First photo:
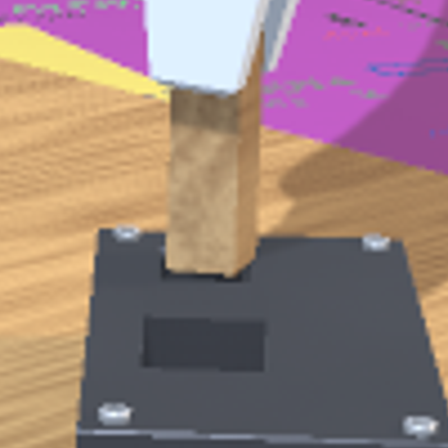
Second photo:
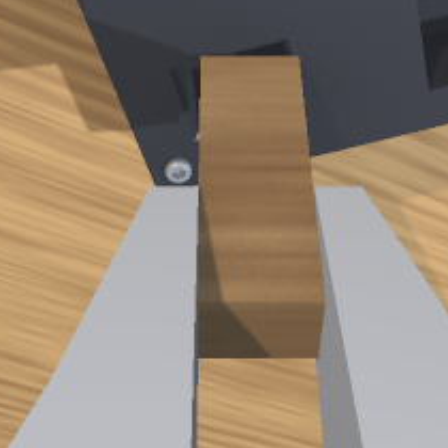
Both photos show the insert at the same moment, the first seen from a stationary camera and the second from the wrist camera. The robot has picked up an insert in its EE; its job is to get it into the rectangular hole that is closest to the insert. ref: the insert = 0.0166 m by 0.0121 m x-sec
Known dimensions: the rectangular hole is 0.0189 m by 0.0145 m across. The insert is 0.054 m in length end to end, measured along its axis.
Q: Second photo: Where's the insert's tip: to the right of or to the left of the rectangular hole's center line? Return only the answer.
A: Right
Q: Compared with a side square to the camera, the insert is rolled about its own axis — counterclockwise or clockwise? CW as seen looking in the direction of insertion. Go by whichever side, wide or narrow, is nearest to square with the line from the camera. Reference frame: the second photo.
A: Clockwise
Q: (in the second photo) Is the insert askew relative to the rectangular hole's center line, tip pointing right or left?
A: Right
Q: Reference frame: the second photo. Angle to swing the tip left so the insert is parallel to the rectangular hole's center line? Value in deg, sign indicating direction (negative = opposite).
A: 4
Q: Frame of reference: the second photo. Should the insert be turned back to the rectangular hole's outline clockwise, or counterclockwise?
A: counterclockwise
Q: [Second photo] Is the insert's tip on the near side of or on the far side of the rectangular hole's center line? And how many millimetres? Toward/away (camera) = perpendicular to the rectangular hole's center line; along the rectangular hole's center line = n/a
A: Near side, 1.6 mm
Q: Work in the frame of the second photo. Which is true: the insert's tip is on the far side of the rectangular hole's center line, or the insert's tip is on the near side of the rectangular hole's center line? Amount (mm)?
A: Near side, 1.6 mm
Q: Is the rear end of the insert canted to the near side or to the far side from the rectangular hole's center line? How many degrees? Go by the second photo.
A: Far side, 1°
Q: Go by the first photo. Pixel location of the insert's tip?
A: (211, 262)
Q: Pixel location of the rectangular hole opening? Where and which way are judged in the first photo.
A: (203, 263)
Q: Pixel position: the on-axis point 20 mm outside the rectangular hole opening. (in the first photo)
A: (208, 153)
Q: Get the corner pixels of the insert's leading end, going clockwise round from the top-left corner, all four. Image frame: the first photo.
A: (165, 269), (190, 250), (256, 256), (233, 275)
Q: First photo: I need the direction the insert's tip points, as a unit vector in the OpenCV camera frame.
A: [-0.03, 0.98, 0.19]
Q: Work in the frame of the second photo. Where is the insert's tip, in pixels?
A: (248, 85)
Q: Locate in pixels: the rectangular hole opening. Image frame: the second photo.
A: (239, 91)
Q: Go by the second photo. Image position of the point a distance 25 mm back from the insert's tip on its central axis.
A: (253, 183)
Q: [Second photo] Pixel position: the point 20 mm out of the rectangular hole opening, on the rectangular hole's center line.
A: (249, 165)
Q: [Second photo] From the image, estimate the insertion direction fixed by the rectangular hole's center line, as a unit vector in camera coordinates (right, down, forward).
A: [-0.06, -0.68, 0.73]
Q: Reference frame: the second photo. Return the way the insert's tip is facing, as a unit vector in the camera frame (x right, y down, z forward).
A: [0.00, -0.70, 0.71]
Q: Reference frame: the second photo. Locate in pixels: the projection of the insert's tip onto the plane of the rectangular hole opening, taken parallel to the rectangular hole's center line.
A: (248, 82)
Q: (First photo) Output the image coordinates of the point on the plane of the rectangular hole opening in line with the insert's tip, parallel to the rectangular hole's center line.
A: (211, 267)
